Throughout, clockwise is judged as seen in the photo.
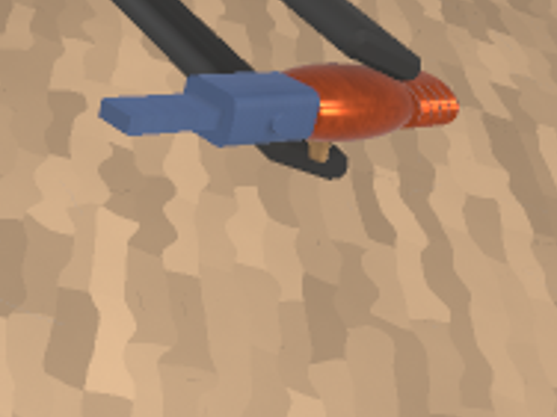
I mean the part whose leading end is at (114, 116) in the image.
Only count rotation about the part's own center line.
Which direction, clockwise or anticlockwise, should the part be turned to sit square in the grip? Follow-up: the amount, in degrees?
clockwise, 14 degrees
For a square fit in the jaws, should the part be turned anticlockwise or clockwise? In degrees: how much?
clockwise, 14 degrees
